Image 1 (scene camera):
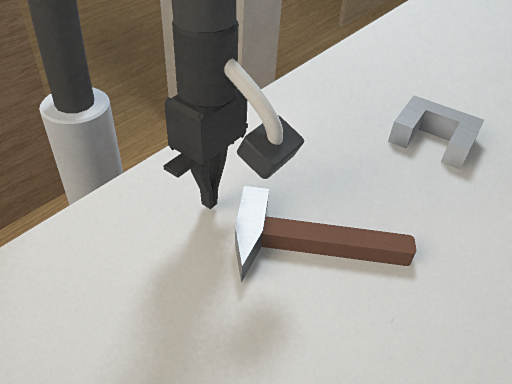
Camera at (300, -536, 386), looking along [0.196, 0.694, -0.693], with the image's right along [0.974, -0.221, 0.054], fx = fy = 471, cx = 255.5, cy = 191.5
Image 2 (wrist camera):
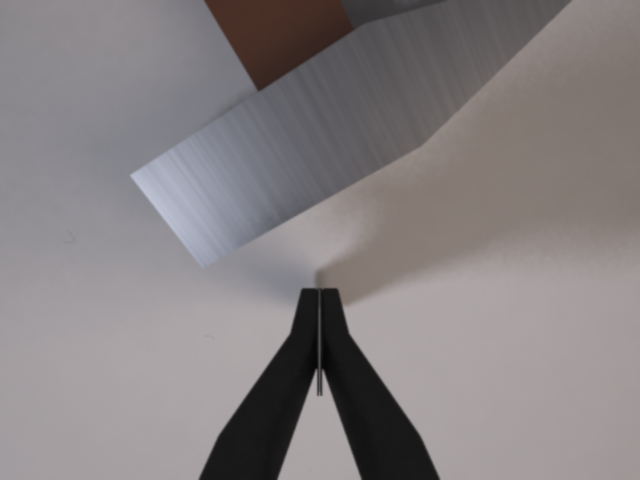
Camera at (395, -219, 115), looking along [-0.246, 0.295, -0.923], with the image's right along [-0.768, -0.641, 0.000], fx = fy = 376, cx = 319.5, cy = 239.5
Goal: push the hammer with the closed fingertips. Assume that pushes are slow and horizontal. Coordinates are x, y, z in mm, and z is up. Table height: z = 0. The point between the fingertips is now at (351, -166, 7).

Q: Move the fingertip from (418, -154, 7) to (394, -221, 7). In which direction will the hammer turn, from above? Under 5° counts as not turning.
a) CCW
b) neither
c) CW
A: b
